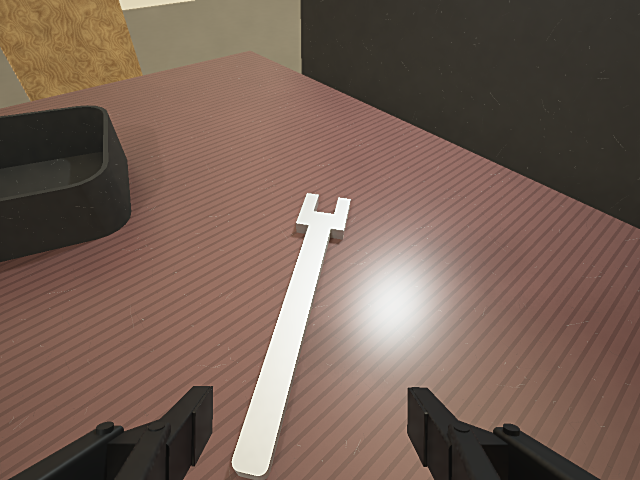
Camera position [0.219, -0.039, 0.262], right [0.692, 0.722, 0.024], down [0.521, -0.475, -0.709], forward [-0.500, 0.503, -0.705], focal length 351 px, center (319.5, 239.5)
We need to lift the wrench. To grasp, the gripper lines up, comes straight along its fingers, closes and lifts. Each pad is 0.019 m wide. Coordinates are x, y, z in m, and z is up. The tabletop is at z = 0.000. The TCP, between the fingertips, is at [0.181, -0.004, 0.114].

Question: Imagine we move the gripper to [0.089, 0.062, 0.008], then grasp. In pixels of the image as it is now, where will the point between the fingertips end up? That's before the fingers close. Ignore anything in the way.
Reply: [292, 316]

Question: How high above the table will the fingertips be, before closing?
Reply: 0.008 m

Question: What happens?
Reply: It swings in the fingers, since they grip too far from its center of mass.

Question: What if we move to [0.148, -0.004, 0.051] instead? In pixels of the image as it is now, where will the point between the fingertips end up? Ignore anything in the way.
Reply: [271, 407]

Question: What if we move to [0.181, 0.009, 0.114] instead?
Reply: [333, 387]

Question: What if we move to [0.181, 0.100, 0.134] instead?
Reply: [460, 249]

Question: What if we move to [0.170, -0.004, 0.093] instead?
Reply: [295, 409]
